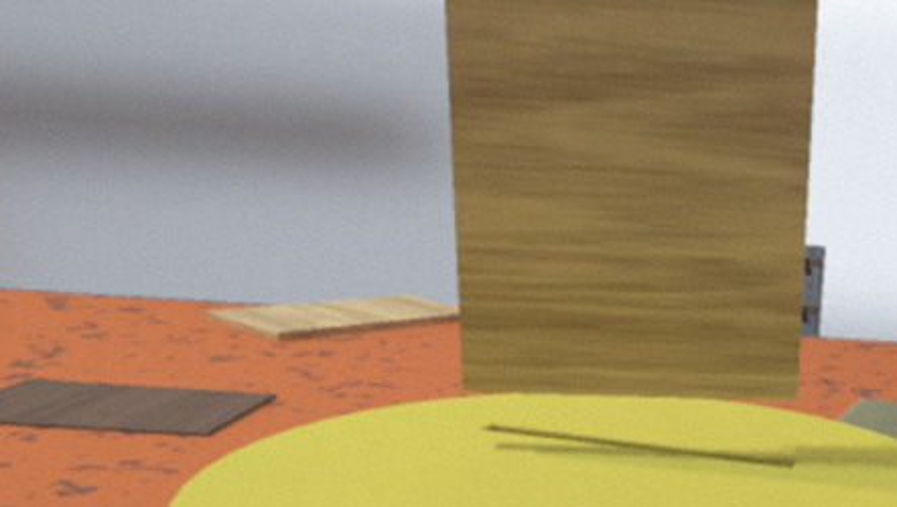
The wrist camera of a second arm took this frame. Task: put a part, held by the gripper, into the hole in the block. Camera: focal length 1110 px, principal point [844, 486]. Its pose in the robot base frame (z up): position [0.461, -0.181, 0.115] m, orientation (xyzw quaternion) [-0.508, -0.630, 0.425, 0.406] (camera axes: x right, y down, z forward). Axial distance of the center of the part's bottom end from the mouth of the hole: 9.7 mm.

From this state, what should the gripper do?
Turn the part 17° clockwise, as seen from its upper end. Shift the part 1 mm right and 4 mm away from the camera. Then slide it straight in.
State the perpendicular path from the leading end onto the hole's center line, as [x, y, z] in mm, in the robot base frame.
[-3.7, -0.3, 0.0]
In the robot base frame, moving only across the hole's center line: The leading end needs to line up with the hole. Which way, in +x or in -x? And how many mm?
-x, 4 mm
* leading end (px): [634, 394]
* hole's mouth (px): [638, 444]
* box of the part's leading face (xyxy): [462, 386, 797, 401]
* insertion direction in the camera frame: [-0.08, 0.95, 0.31]
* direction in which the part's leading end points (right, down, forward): [-0.07, 0.94, 0.32]
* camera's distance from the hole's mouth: 19.3 cm
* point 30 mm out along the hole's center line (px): [643, 267]
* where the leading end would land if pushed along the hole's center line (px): [633, 450]
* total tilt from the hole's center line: 1°
